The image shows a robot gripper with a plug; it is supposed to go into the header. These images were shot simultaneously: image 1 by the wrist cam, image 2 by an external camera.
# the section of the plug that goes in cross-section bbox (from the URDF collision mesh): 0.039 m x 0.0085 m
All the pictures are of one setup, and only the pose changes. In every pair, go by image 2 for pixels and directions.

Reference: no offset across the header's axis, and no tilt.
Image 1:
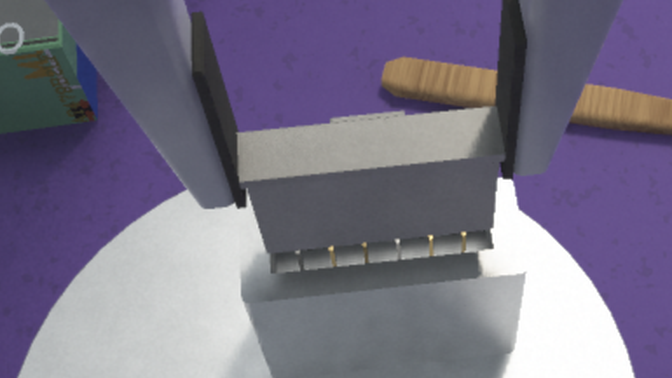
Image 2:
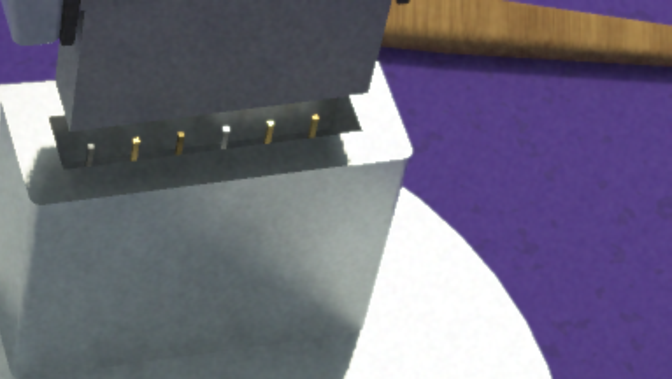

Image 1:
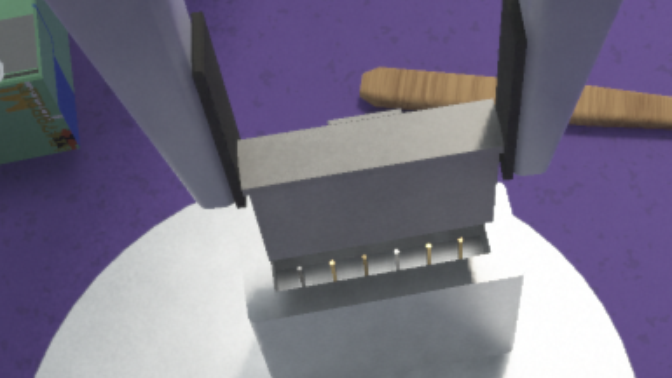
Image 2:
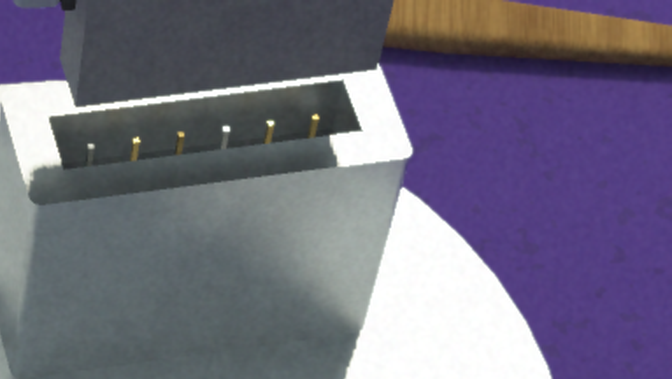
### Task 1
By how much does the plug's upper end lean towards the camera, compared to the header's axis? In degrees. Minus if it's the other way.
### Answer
-1
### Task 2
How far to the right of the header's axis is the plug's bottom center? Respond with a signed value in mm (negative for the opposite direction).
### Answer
+0.3
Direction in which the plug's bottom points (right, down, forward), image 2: [-0.01, 0.58, 0.81]
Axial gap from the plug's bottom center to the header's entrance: 10.9 mm

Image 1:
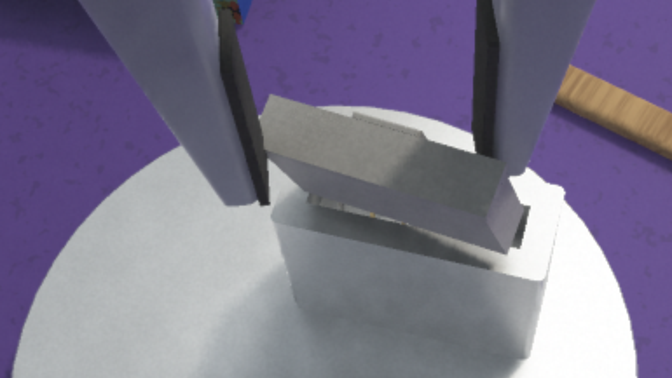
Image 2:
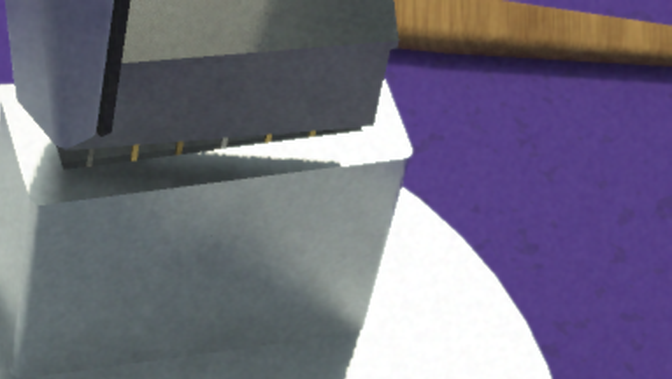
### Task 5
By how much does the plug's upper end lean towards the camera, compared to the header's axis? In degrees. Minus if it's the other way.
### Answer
+17
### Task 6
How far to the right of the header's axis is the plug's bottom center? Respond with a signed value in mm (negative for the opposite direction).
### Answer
+0.9
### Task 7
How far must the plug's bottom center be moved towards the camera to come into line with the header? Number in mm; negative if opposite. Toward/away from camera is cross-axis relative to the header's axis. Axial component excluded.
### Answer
-2.9
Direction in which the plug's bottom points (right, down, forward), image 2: [0.09, 0.31, 0.95]
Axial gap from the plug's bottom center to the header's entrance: 6.2 mm

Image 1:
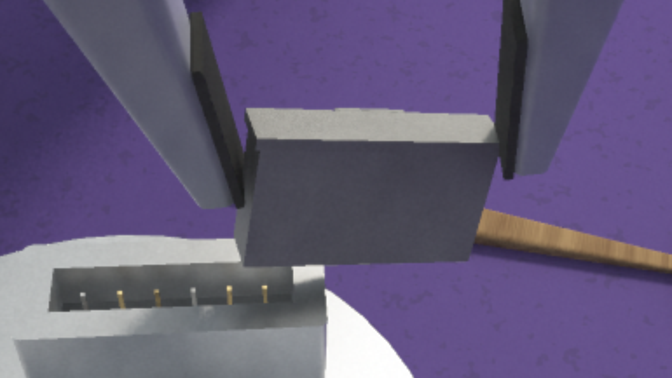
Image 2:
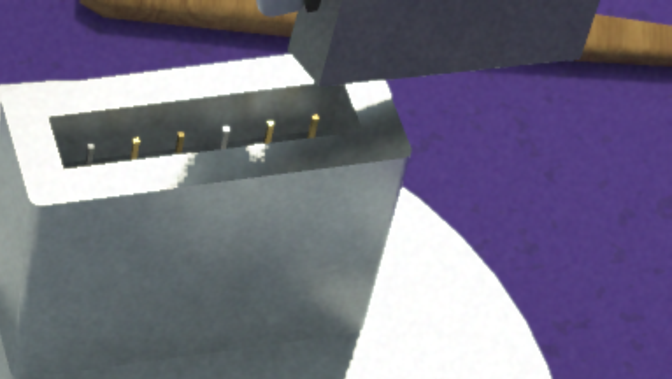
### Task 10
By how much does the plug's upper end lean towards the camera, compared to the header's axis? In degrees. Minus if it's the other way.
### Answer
-16
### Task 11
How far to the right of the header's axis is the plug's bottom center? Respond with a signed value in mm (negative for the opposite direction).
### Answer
+26.7
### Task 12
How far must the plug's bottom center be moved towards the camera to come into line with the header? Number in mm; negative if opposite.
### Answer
+13.5
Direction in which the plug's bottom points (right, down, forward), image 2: [-0.12, 0.76, 0.64]
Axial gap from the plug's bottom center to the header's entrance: 6.4 mm

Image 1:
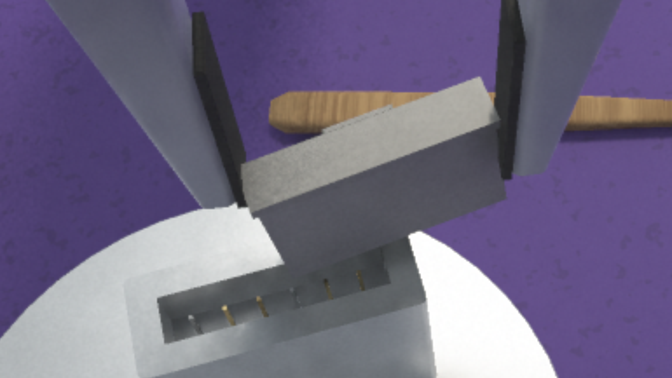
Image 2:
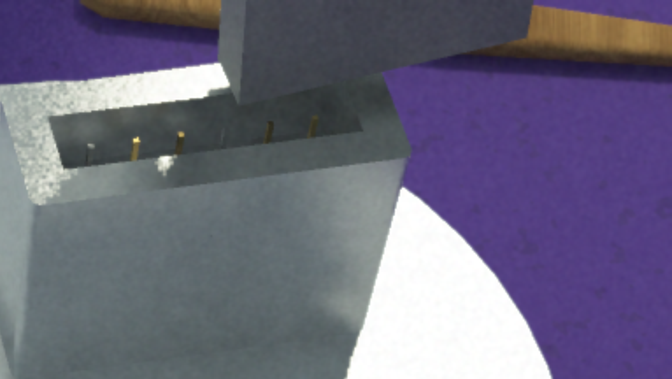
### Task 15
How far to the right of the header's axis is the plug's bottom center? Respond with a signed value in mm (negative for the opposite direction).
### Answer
+18.9
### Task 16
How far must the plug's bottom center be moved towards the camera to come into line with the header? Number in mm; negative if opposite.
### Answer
+14.0
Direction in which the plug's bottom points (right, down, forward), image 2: [0.07, 0.57, 0.82]
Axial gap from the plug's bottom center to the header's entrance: 4.4 mm

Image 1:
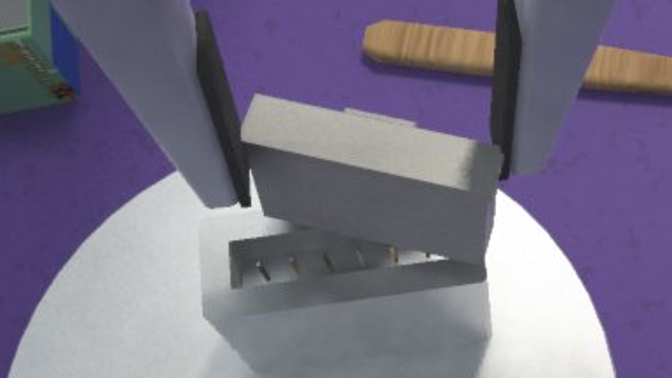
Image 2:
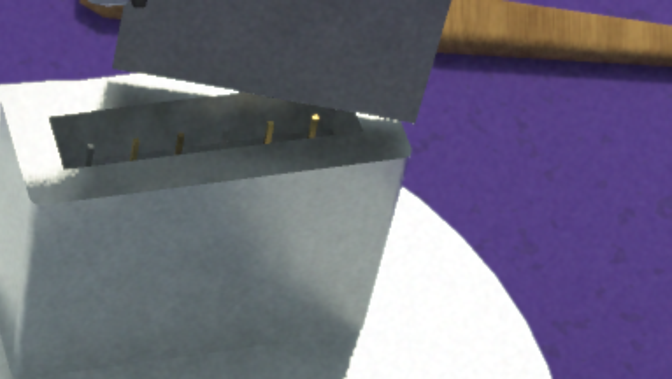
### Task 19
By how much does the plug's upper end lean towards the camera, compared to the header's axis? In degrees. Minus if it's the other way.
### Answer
-8
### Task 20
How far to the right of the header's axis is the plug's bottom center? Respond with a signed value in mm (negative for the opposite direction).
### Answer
+6.4
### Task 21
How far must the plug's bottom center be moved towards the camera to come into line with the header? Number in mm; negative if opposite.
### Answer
+5.0
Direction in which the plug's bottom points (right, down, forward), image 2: [-0.07, 0.67, 0.74]
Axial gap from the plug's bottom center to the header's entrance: 5.2 mm
